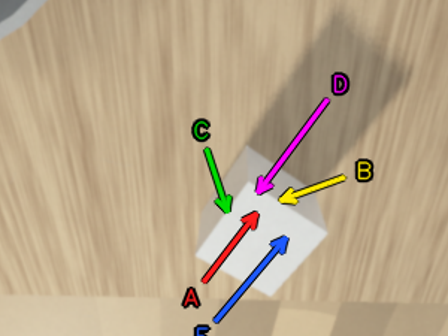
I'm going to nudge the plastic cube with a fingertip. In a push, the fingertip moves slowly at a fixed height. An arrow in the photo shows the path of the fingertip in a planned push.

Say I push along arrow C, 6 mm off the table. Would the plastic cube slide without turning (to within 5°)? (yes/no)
no
